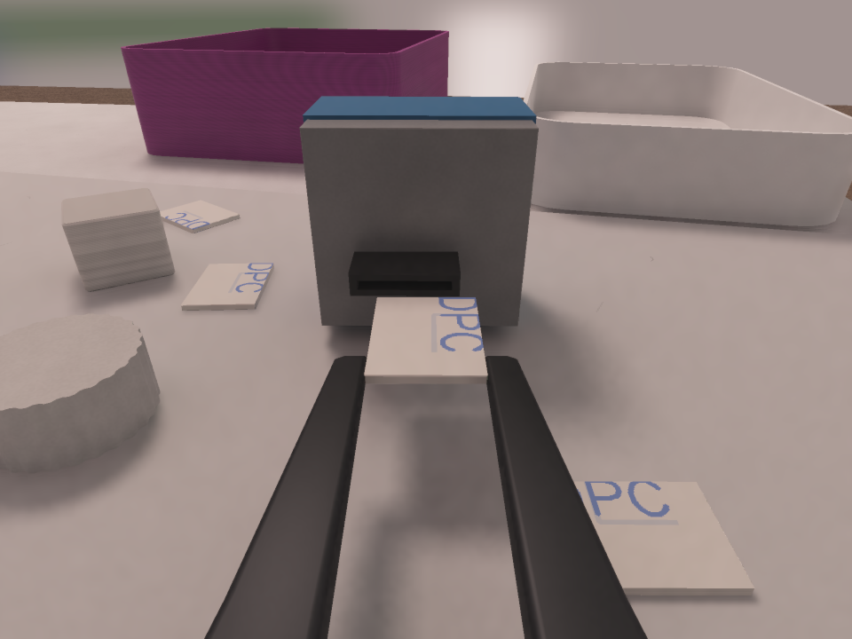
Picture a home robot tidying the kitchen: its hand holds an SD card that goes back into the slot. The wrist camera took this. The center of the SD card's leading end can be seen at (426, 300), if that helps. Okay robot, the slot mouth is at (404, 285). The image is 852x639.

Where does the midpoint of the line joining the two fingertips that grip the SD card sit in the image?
(426, 362)

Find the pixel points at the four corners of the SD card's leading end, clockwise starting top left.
(377, 296), (475, 296), (475, 304), (377, 304)

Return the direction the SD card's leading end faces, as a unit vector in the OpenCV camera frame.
[0.00, -0.51, 0.86]

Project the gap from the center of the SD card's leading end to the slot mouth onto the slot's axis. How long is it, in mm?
7.5 mm

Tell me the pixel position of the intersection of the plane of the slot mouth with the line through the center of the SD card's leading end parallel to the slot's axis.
(426, 286)

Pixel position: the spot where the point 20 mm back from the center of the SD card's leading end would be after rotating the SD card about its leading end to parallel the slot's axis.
(426, 346)

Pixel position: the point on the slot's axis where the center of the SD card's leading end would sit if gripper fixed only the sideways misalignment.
(403, 299)

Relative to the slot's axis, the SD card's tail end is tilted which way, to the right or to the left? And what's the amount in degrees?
0°

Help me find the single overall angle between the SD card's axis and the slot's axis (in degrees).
0
